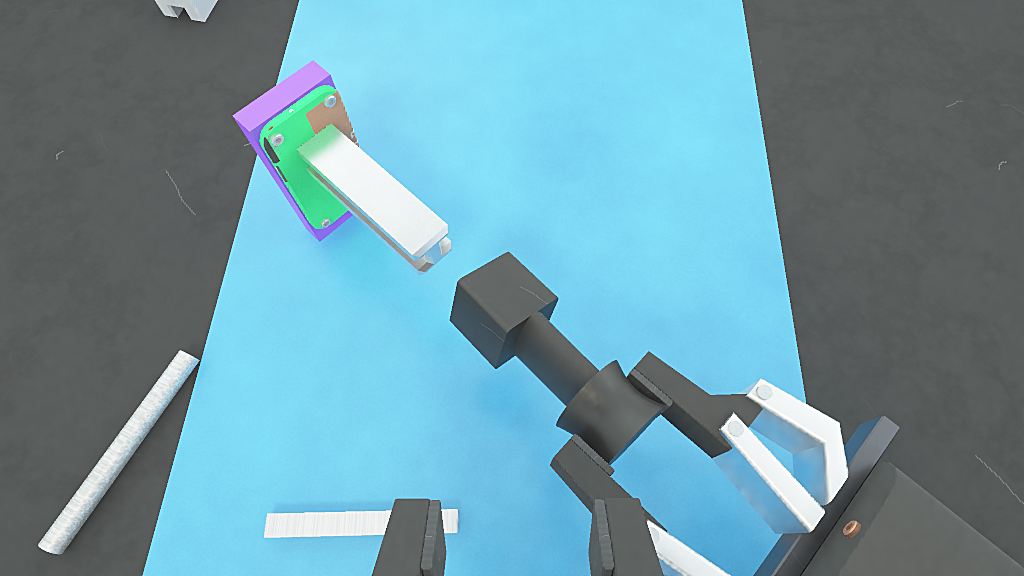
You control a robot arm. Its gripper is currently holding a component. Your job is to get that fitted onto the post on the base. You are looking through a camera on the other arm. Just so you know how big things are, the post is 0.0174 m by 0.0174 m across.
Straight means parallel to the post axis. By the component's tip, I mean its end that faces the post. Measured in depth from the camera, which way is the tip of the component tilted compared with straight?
Away from the camera
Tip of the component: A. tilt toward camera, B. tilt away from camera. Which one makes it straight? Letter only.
A
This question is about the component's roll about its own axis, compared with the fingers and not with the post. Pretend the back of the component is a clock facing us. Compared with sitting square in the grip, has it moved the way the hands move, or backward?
It has moved the way the hands move, 18.9°.
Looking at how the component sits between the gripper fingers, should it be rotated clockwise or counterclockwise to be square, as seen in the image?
Counterclockwise
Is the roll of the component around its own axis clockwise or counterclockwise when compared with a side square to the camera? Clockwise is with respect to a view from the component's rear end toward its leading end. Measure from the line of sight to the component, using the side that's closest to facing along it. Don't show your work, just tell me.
Clockwise
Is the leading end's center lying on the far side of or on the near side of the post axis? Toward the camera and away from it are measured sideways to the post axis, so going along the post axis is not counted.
Near side
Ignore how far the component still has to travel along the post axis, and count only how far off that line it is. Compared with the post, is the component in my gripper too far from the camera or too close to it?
It's too close to the camera.
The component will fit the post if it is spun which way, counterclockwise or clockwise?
counterclockwise
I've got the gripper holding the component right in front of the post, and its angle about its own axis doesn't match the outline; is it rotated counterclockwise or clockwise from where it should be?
It's rotated 18.8° clockwise from where it should be.
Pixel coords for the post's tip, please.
(436, 253)
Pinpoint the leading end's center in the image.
(478, 286)
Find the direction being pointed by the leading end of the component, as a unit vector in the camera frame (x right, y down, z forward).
[-0.67, -0.65, 0.35]
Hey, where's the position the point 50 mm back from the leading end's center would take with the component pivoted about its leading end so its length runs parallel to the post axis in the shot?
(585, 381)
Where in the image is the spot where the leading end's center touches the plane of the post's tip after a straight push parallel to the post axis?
(435, 247)
